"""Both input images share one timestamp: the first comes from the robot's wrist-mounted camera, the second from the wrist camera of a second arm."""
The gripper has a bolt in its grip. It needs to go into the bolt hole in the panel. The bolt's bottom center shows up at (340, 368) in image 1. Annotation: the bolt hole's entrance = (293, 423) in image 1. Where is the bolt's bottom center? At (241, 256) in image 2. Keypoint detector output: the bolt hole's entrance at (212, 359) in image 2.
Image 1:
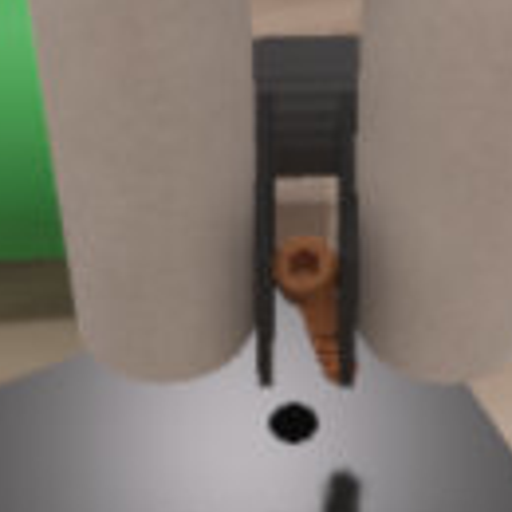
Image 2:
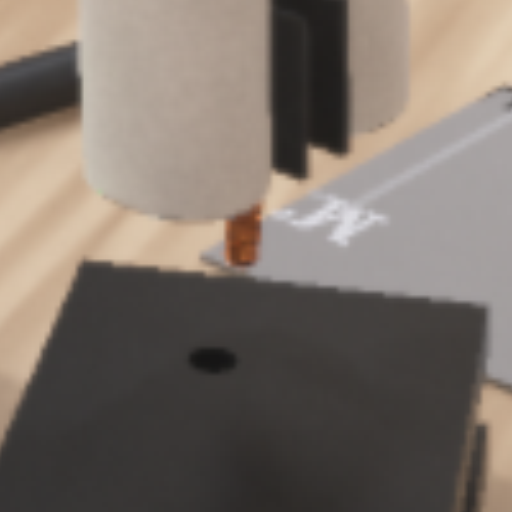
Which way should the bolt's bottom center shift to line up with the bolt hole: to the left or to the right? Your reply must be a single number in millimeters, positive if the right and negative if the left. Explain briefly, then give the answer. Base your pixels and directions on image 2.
Bottom at (241, 256), bolt hole at (212, 359)
Gap along the axis ≈ 8.2 mm
Pushed straight in, it lands at (242, 344)
Its miss has a component of 30.1 px to the right
Scale that way ≈ 11.81 px/mm
Offset = 30.1 / 11.81 = 2.5 mm
Answer: -2.5
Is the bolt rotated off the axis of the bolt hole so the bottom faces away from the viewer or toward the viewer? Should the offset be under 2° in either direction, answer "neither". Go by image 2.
Away
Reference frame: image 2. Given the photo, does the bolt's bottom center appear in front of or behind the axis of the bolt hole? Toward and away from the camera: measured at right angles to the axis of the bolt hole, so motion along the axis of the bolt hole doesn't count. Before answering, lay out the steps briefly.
Image 2: bottom at (241, 256), bolt hole at (212, 359)
Image 1: bottom at (340, 368), bolt hole at (293, 423)
Let g be the gap along the axis, d the offset away from image 2's camera, and s the offset to the right in image 2
s ≈ 2.6 mm
In image 2 it looks 8.5 mm out along the axis: 0.87 g + 0.5 d = 8.5
In image 1 it looks 3.8 mm across the axis (right is positive): 0.81 d + 0.59 s = 3.8
Solving: g = 8.2 mm, d = 2.8 mm
Answer: Behind
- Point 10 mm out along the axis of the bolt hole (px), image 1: (292, 351)
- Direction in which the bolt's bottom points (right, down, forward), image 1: [0.16, 0.46, 0.88]
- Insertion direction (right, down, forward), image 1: [0.00, 0.64, 0.77]
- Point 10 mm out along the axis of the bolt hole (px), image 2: (210, 253)
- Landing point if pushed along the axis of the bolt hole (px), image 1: (339, 426)
